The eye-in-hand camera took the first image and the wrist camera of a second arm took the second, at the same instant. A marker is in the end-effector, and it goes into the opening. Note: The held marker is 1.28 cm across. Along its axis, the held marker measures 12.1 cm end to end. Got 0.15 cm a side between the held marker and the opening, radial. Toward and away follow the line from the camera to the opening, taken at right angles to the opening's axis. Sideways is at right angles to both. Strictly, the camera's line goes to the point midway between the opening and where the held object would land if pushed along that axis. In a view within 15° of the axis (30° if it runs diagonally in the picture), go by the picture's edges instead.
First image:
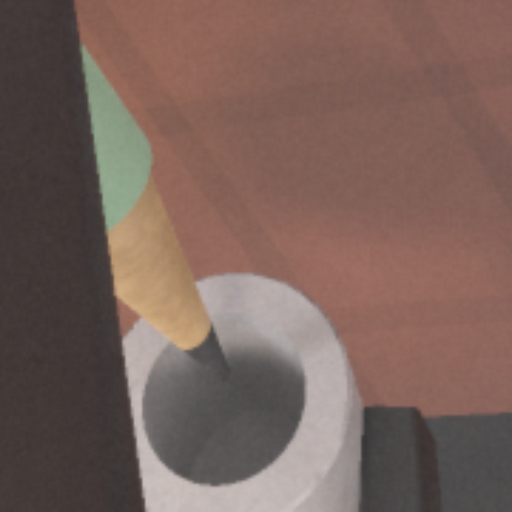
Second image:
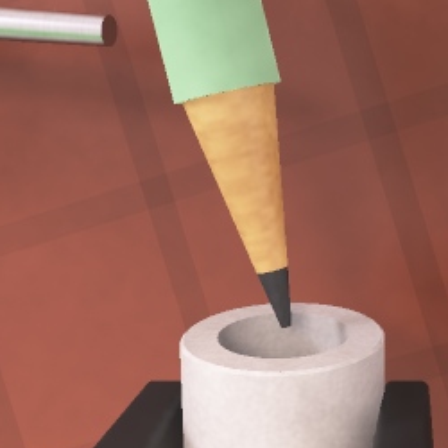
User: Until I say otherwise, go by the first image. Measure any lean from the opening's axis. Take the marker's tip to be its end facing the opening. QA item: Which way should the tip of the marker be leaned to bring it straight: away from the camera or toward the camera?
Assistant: The tip should be leaned 13° away from the camera.

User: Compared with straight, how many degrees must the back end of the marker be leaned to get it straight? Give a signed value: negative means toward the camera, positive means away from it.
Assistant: -13°

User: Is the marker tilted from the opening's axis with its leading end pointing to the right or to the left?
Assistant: Right

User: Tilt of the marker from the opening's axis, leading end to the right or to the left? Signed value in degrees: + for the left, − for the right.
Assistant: -9

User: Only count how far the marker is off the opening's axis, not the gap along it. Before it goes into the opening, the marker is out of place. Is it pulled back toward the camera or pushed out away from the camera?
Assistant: Pushed out

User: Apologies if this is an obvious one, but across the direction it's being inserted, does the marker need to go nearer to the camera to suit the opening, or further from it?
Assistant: nearer
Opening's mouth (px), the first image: (223, 396)
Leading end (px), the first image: (224, 374)
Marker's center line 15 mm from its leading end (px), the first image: (157, 281)
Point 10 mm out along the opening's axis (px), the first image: (203, 346)
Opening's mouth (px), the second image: (284, 334)
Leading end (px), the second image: (286, 326)
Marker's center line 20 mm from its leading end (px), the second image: (247, 169)
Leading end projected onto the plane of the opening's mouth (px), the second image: (286, 329)
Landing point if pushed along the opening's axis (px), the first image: (225, 376)

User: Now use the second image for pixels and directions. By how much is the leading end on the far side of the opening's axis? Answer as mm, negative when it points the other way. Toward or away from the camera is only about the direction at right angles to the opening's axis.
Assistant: 1.8

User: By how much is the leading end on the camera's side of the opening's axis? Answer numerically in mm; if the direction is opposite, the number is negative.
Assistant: -1.8
